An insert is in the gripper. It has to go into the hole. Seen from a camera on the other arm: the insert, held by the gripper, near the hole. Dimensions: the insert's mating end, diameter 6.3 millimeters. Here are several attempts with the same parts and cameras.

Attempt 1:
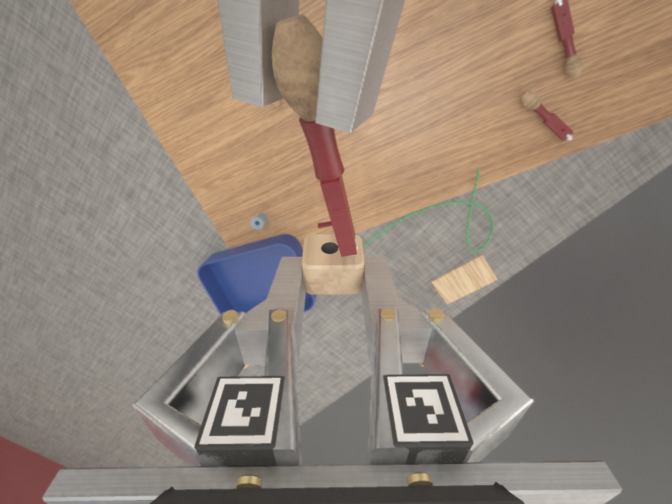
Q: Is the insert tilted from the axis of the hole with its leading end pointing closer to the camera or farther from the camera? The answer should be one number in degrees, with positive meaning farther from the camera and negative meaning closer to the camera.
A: 2
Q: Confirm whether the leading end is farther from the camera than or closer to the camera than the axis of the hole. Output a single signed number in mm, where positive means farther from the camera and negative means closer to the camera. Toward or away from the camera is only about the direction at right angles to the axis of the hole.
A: -3.9
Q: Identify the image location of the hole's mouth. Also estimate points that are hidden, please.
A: (329, 248)
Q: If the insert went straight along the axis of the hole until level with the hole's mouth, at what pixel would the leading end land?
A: (350, 255)
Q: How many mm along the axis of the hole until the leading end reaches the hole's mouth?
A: 0.5 mm

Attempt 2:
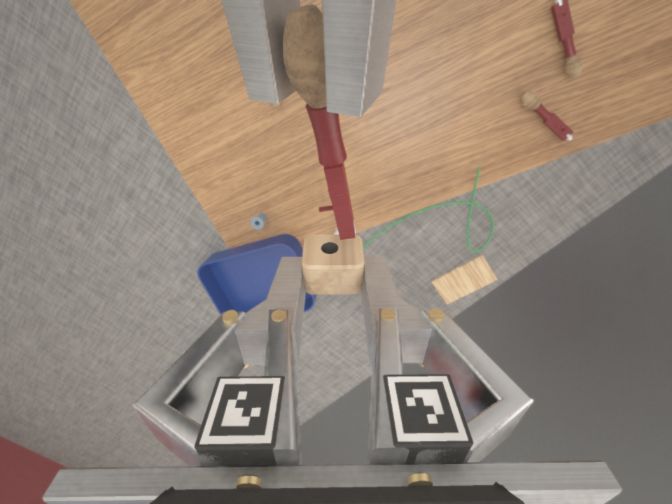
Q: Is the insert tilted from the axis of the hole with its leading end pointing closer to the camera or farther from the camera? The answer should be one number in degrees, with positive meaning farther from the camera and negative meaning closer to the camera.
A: 5
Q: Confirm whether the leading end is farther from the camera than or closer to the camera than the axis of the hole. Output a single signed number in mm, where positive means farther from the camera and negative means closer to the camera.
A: 4.6
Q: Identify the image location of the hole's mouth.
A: (329, 248)
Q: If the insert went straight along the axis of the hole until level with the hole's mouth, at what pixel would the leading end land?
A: (348, 240)
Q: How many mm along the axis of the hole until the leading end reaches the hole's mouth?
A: 1.5 mm

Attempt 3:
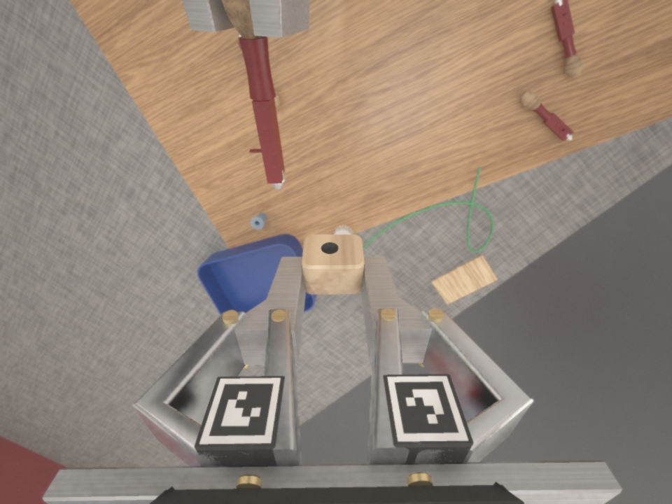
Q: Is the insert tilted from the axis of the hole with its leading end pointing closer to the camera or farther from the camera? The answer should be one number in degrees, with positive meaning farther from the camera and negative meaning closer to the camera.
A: -1
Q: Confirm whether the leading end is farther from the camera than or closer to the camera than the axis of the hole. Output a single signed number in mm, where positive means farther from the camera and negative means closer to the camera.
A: 28.8
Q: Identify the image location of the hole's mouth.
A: (329, 248)
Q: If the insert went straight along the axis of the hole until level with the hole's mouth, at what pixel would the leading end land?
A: (281, 209)
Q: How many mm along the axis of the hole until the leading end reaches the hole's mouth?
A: 11.7 mm

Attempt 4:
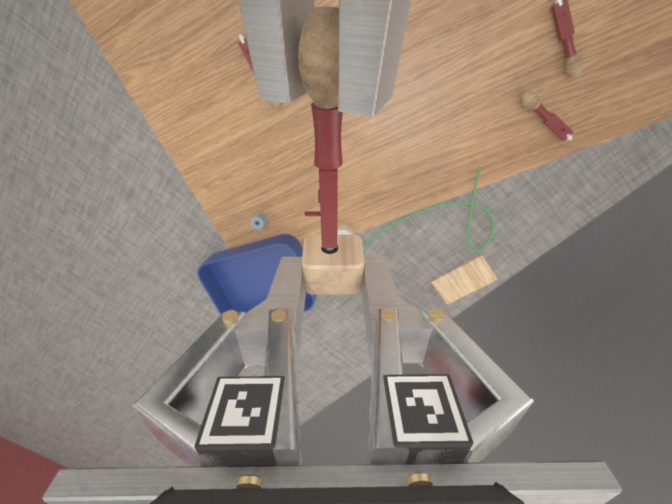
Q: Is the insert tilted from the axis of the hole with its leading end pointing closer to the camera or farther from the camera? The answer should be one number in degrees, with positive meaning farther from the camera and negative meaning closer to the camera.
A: 0
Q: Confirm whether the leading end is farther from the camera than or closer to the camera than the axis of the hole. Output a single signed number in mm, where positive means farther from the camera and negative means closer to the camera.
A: 0.0
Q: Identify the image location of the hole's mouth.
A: (329, 248)
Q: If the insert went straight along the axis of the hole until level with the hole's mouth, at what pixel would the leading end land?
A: (329, 248)
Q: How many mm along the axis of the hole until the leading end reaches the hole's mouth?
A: 0.1 mm

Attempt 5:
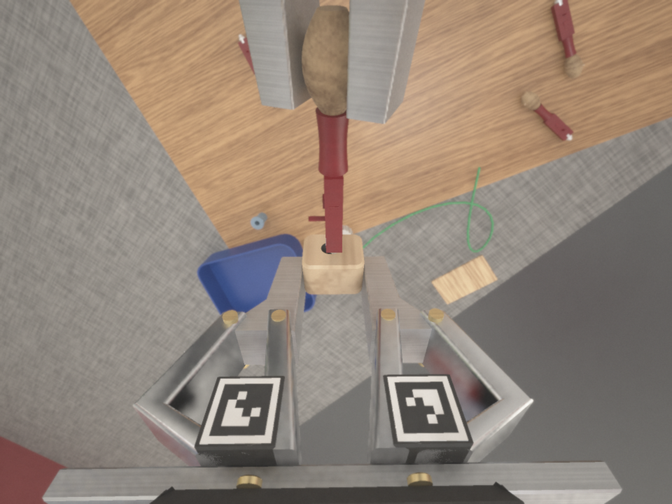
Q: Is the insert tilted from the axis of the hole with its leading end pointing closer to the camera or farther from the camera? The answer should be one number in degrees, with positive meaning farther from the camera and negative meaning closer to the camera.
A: 4
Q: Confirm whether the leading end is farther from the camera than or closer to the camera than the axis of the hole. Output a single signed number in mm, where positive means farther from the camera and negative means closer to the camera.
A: -2.8
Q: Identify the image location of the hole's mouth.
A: (329, 248)
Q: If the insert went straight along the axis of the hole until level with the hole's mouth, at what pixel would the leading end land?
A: (333, 252)
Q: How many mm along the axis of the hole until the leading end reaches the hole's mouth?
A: 1.0 mm

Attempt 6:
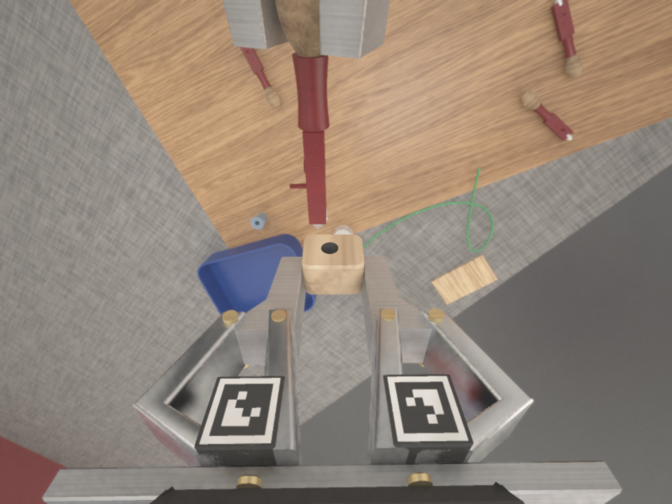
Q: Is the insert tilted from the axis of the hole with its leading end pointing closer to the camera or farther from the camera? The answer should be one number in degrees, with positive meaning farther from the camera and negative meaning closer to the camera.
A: 0
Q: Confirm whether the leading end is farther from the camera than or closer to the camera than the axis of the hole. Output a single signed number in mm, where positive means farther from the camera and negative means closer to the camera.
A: -1.1
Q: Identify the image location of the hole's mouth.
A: (329, 248)
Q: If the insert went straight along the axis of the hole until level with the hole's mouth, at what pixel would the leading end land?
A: (319, 250)
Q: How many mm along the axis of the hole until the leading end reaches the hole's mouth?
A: 12.3 mm
